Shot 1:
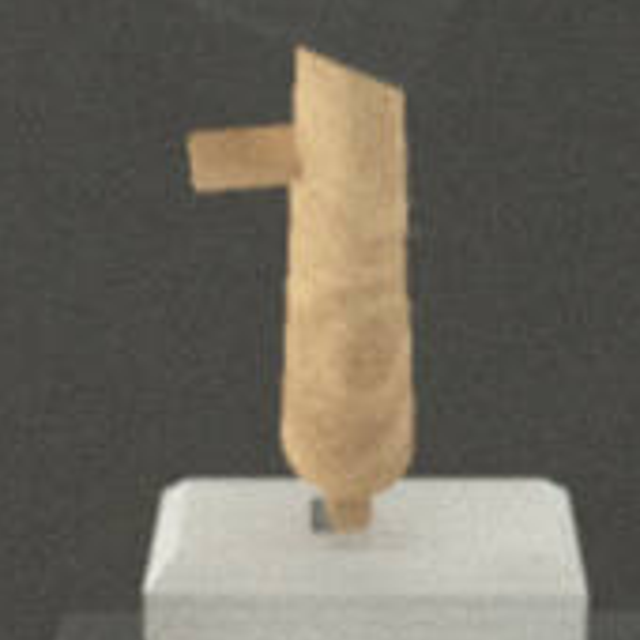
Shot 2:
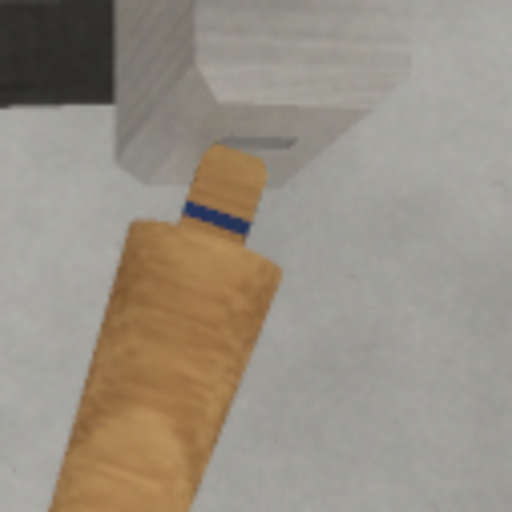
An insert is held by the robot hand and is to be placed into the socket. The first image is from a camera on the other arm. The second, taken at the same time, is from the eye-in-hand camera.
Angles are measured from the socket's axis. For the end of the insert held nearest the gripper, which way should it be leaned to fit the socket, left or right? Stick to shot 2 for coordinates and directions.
right
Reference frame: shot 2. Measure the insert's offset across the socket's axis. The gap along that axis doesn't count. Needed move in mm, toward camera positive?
0.6 mm
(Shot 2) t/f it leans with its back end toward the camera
true
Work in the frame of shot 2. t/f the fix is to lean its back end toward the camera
false
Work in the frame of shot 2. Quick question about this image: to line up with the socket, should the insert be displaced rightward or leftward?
It should be displaced rightward.
